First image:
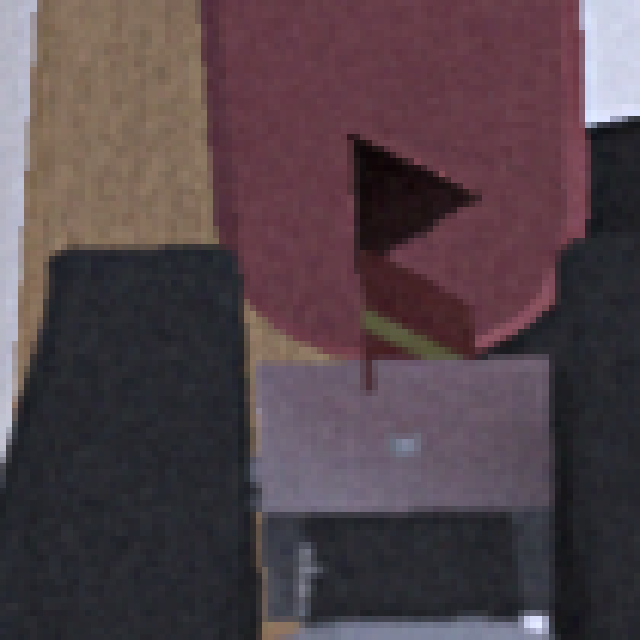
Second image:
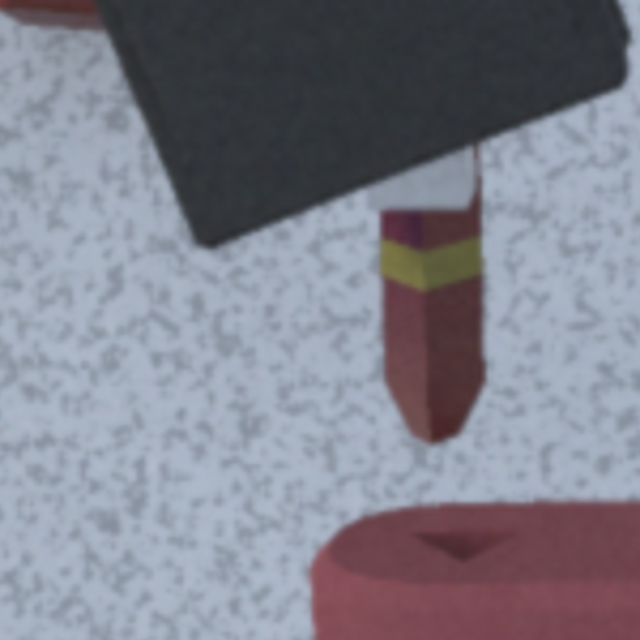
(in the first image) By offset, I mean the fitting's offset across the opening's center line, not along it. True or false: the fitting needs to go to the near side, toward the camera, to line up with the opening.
True
